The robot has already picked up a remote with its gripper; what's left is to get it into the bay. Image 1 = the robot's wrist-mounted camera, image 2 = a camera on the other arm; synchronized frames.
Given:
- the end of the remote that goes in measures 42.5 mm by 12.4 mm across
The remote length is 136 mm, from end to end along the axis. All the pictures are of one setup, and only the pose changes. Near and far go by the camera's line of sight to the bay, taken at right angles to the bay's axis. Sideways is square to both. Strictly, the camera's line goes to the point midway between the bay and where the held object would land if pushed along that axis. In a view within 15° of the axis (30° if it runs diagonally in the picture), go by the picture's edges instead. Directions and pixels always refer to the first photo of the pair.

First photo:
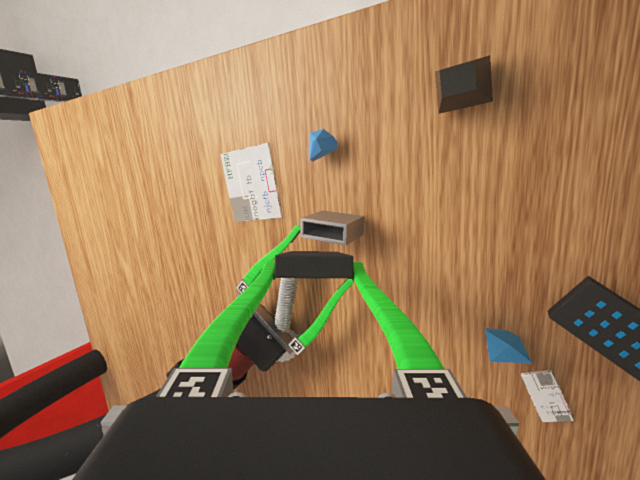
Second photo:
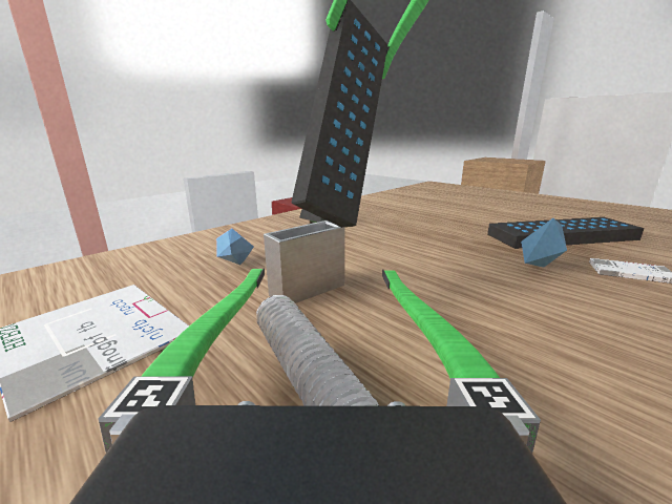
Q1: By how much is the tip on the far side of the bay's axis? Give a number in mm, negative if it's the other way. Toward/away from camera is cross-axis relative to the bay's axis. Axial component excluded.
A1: 13
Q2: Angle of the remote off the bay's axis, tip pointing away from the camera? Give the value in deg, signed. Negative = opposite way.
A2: 34
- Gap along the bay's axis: 14 mm

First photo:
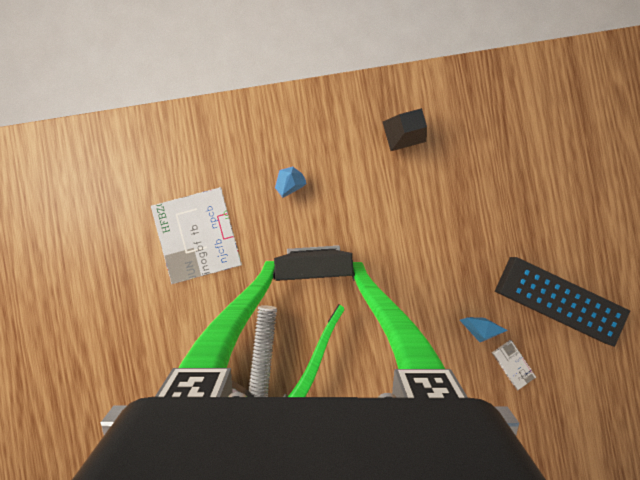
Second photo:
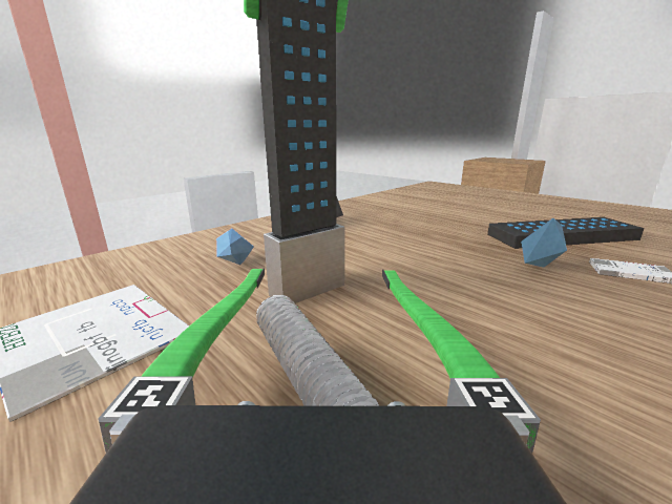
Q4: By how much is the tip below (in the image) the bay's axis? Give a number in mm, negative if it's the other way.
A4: 0
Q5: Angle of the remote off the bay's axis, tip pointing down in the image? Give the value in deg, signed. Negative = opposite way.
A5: 0
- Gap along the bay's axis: 0 mm
